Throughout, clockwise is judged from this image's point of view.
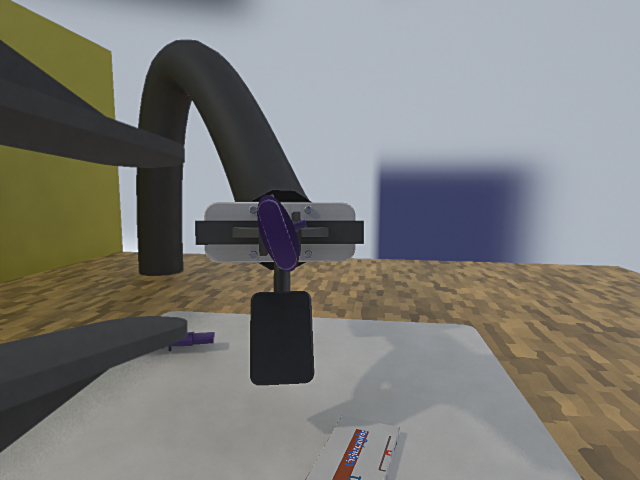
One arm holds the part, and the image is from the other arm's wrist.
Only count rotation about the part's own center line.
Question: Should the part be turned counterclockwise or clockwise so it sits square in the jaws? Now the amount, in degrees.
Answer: 19° clockwise
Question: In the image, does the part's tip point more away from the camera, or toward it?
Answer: toward
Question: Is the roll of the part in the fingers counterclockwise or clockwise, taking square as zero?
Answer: counterclockwise
